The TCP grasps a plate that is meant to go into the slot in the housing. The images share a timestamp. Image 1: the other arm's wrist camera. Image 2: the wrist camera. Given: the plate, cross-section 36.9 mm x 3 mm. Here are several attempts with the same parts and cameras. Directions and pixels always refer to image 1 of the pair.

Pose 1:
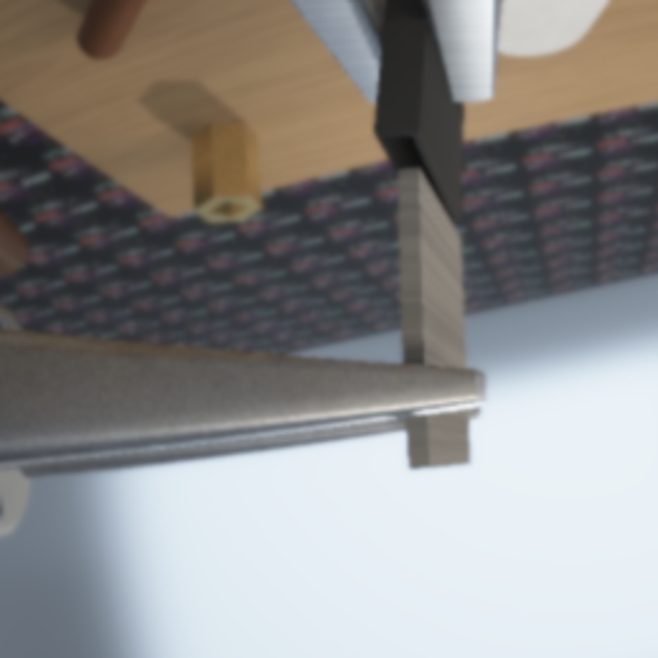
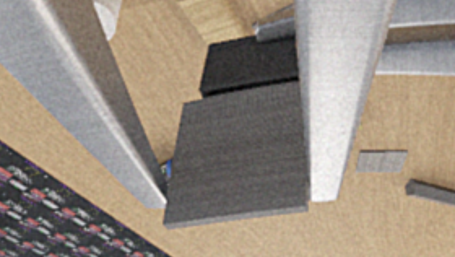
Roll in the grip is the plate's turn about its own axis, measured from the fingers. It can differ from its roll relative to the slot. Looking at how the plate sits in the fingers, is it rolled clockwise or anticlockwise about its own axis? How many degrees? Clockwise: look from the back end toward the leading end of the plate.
anticlockwise, 9 deg
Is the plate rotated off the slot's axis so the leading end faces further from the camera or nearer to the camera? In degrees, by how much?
0 deg
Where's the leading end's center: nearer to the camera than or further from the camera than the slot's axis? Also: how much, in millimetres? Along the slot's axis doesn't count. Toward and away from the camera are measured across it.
further, 6.9 mm
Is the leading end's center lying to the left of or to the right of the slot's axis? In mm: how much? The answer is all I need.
right, 1.9 mm
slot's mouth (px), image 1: (422,185)

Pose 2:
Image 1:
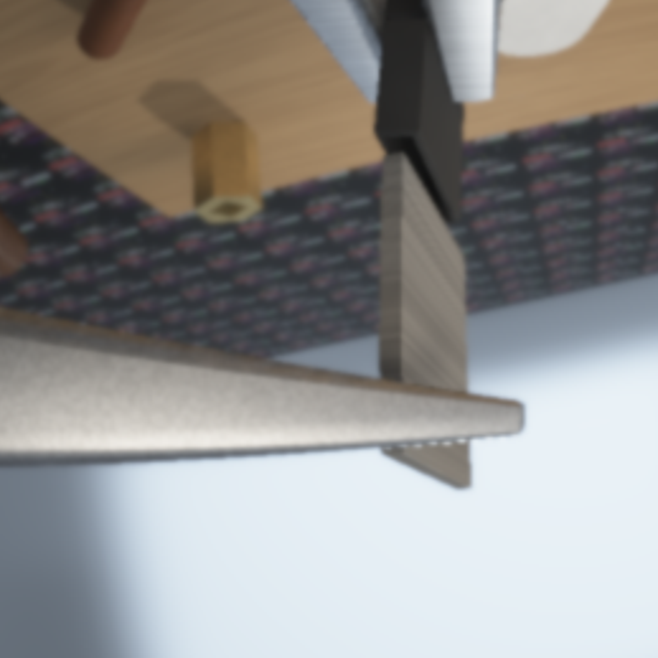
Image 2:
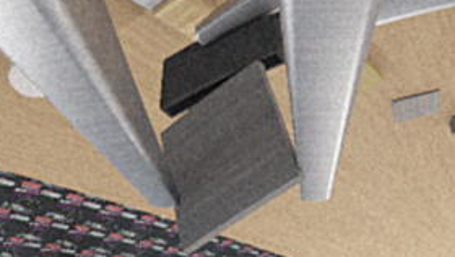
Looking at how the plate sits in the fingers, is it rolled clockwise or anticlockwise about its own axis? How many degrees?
anticlockwise, 29 deg
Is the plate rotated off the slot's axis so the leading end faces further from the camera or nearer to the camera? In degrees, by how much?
further, 9 deg
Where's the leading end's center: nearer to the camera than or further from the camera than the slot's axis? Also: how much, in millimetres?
further, 4.1 mm
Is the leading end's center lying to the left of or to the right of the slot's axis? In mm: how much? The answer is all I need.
right, 1.1 mm
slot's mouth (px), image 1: (422,185)

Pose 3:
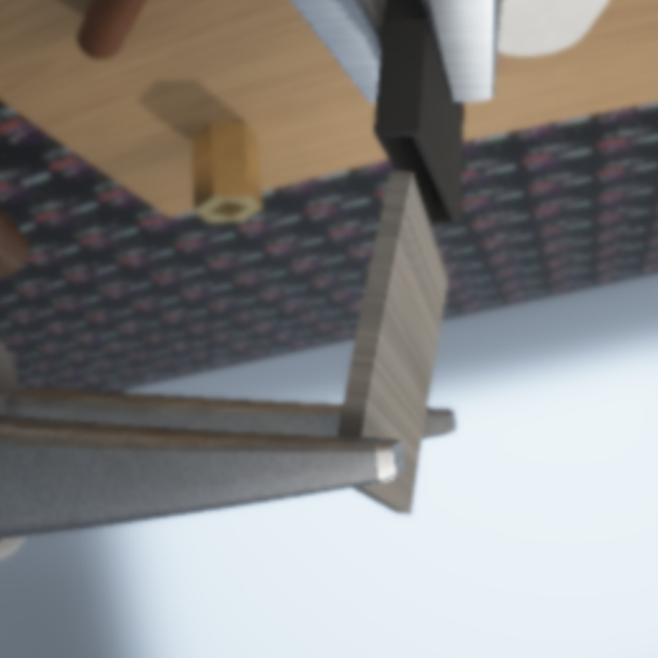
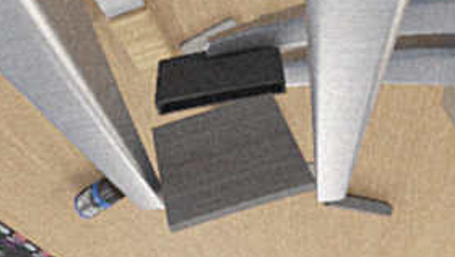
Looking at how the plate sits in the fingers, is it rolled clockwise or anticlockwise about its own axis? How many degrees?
anticlockwise, 2 deg
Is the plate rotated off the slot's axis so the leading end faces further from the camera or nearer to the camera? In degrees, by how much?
further, 9 deg
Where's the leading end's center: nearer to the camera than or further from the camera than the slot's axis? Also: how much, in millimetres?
further, 2.6 mm
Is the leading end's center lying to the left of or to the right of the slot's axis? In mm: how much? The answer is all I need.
right, 0.4 mm
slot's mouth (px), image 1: (422,185)

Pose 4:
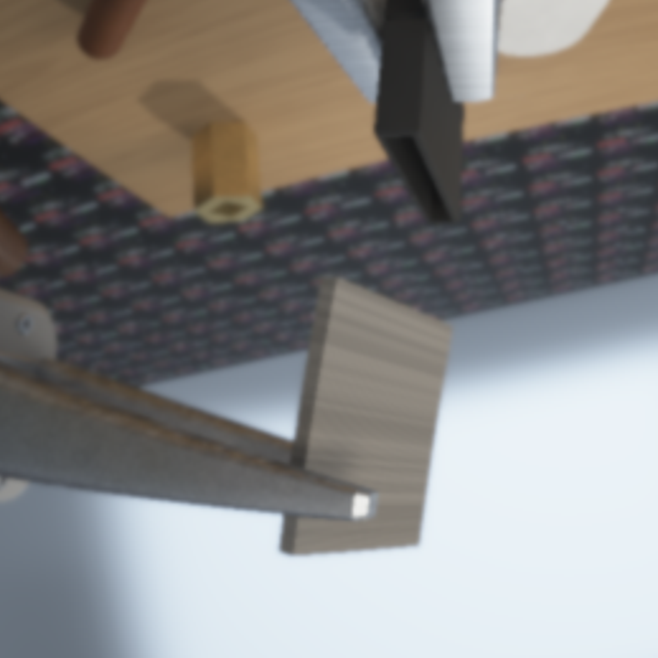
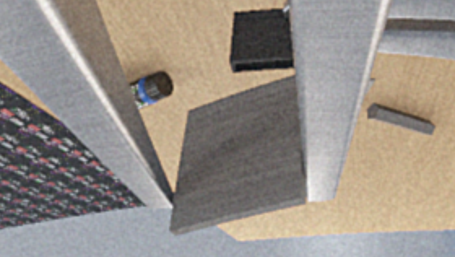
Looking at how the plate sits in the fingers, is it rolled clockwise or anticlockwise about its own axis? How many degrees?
anticlockwise, 20 deg
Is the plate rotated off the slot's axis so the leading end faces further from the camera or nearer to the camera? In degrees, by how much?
nearer, 3 deg
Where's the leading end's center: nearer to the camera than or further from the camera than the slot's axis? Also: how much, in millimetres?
further, 15.0 mm
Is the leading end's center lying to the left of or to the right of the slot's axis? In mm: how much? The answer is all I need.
left, 3.7 mm
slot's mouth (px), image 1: (422,185)

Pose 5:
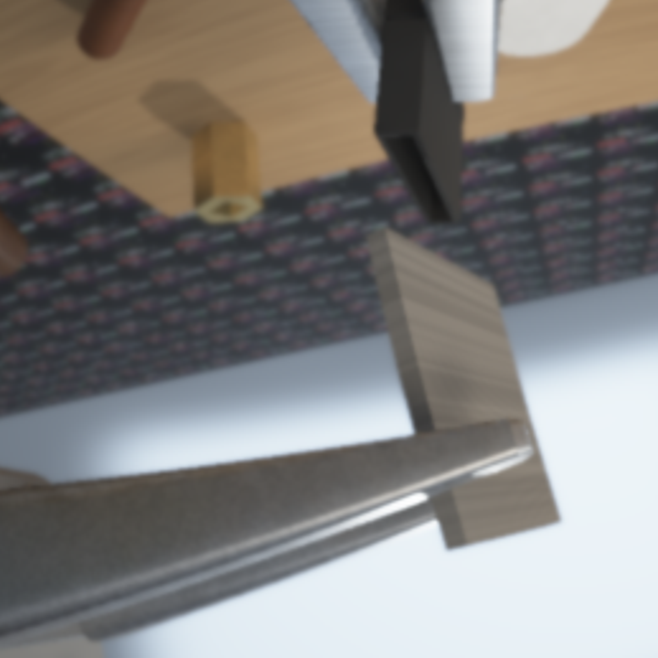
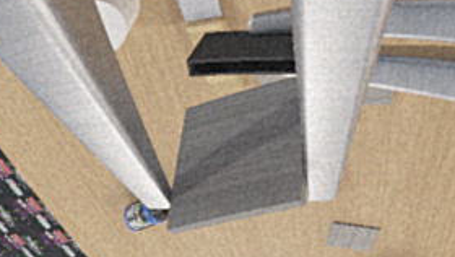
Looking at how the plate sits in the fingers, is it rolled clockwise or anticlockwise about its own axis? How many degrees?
anticlockwise, 17 deg
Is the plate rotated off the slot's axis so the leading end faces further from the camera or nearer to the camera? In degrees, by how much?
further, 8 deg
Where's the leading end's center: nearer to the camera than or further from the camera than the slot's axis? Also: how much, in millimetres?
nearer, 0.6 mm
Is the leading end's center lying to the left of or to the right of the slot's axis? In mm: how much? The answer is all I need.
right, 2.8 mm
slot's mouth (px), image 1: (422,185)
